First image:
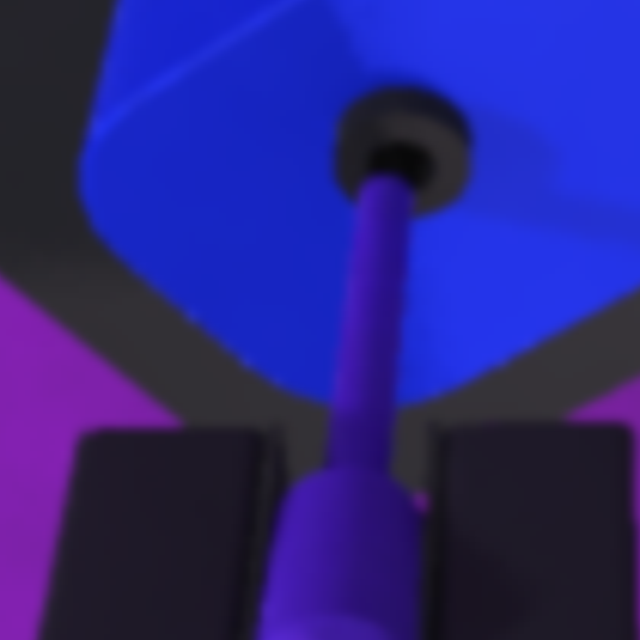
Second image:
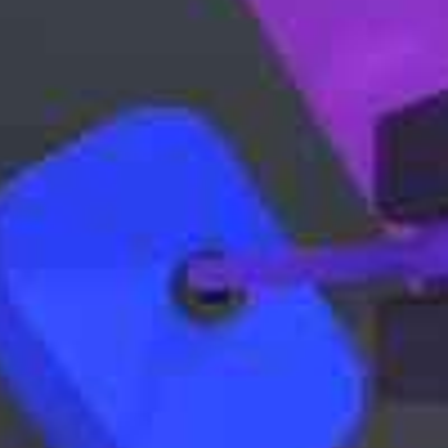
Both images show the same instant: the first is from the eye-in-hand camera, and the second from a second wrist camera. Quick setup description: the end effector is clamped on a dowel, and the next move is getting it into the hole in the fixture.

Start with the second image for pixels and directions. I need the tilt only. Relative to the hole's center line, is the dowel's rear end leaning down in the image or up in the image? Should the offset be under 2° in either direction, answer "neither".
Down
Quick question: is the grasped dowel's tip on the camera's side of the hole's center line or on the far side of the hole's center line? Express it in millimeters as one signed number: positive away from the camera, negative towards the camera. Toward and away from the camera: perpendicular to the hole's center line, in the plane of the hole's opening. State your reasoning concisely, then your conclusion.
The second image: tip at [199, 276], hole at [214, 286]
The first image: tip at [386, 200], hole at [401, 167]
Let g be the gap along the axis, d the offset away from the second image's camera, and s the offset downward in the second image
s ≈ -2.0 mm
In the second image it looks -1.8 mm out along the axis: 0.42 g + 0.91 d + 0.01 s = -1.8
In the first image it looks 2.6 mm out along the axis: 0.66 g - 0.7 d - 0.27 s = 2.6
Solving: g = 0.7 mm, d = -2.3 mm
Answer: -2.3
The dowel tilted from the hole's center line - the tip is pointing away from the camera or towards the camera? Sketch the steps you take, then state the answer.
If it were straight, the dowel would be seen about 24° from end-on
It's seen about 39° from end-on
Its rear end leans 39 - 24 = 15° away from the camera, so its tip points towards the camera
Answer: Towards
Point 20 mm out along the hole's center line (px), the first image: [387, 351]
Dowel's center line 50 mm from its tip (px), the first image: [345, 575]
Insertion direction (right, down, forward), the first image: [-0.02, -0.63, 0.78]
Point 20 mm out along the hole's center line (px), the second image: [277, 273]
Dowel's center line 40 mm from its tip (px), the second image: [405, 258]
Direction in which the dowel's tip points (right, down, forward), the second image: [-0.74, -0.04, 0.67]
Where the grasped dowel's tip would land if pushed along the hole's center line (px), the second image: [197, 276]
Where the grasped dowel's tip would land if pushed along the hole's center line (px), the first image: [386, 194]
